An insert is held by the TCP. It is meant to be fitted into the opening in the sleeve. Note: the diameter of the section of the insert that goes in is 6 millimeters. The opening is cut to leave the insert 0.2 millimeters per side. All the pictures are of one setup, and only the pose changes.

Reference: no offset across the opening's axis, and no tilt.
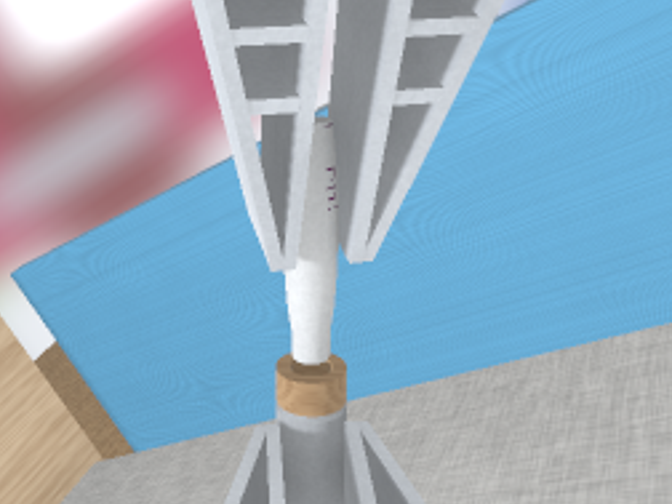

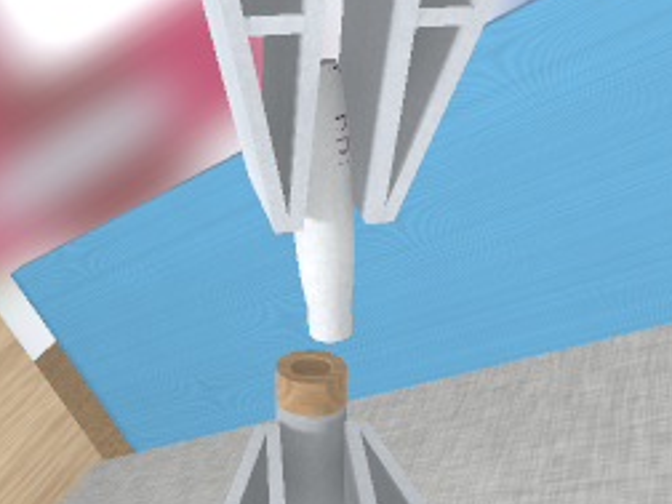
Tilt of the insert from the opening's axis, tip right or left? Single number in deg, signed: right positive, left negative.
4
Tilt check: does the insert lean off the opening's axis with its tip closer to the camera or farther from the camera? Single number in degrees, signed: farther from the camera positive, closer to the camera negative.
1
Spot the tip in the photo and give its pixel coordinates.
x=330, y=332
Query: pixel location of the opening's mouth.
x=311, y=366
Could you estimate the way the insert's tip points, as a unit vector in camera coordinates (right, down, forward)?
[0.09, 0.94, 0.32]

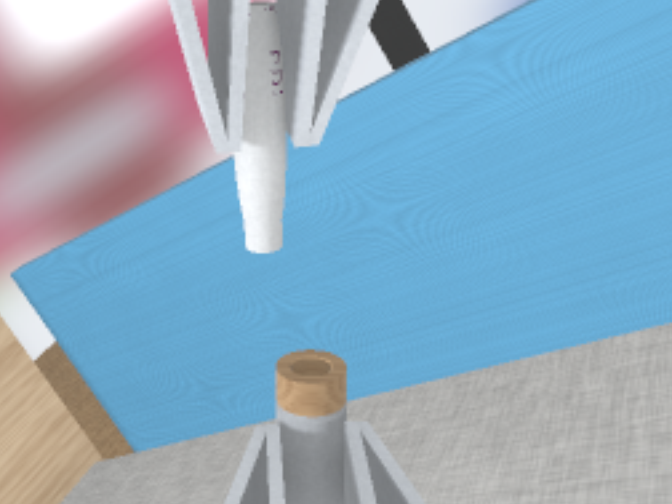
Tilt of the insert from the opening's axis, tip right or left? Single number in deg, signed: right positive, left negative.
1
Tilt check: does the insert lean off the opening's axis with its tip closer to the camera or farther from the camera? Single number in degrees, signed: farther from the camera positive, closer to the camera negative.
2
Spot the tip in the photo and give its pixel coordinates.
x=264, y=246
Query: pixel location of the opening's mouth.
x=311, y=366
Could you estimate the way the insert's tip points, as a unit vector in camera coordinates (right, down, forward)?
[0.05, 0.94, 0.33]

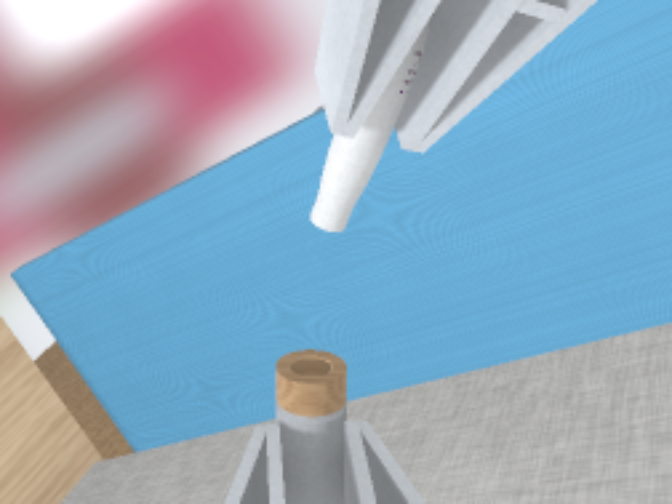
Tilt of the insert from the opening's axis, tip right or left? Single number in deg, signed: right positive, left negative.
-19
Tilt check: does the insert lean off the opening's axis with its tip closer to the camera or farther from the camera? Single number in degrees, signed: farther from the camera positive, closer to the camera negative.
7
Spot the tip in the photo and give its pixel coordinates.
x=326, y=223
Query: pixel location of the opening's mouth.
x=311, y=366
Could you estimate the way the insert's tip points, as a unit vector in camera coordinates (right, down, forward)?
[-0.29, 0.85, 0.43]

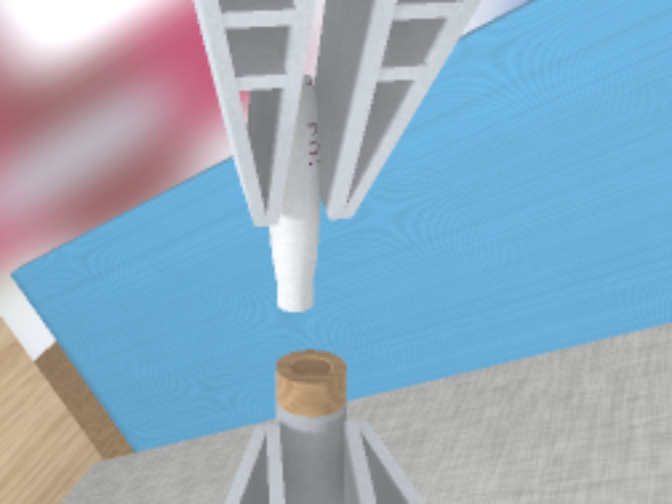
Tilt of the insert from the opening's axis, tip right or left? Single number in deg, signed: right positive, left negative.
0
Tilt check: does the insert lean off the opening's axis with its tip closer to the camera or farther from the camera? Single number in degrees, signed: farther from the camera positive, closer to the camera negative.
2
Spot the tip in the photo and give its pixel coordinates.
x=295, y=304
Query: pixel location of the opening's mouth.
x=311, y=366
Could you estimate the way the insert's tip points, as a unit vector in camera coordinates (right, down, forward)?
[0.03, 0.94, 0.34]

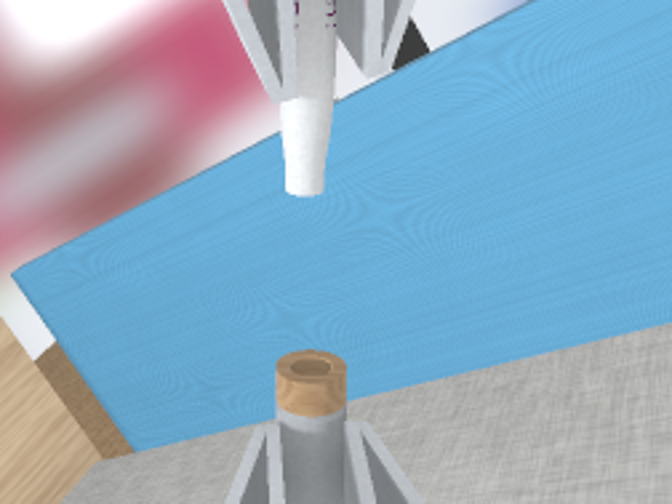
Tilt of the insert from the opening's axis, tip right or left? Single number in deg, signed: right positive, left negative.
-2
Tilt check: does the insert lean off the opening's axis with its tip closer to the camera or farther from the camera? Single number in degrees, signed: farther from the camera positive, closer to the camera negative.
1
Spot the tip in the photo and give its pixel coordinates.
x=304, y=190
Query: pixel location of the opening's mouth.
x=311, y=366
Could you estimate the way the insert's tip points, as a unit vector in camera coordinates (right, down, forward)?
[0.00, 0.94, 0.33]

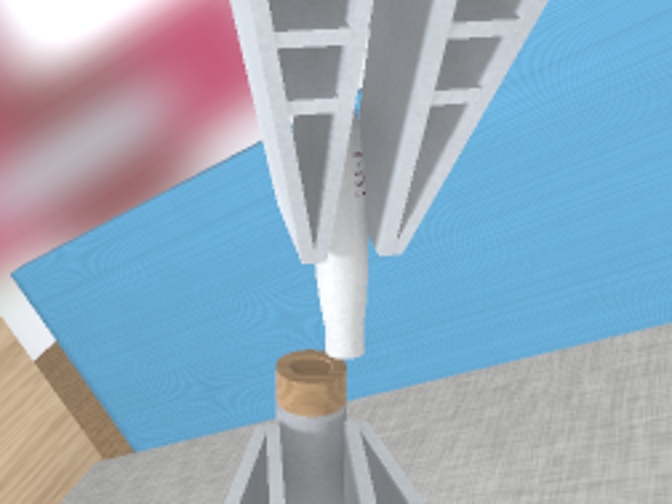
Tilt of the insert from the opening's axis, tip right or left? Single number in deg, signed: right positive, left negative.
3
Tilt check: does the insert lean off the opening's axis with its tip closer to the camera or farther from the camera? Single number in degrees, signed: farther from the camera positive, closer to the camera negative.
-9
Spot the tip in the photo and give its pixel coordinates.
x=345, y=352
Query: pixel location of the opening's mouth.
x=311, y=366
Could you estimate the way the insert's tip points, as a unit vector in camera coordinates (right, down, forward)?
[0.06, 0.99, 0.15]

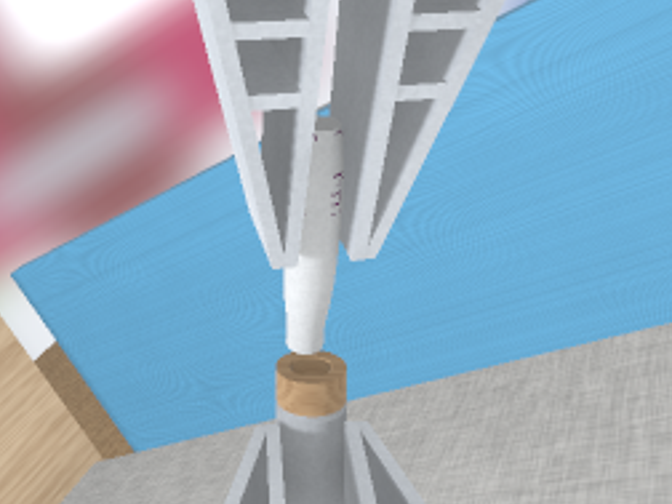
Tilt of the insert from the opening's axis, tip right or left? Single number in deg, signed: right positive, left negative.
-4
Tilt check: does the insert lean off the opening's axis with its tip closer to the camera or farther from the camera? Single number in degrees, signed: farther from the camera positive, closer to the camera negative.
10
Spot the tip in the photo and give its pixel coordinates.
x=304, y=343
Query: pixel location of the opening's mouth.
x=311, y=366
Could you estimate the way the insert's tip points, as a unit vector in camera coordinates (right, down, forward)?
[-0.02, 0.88, 0.47]
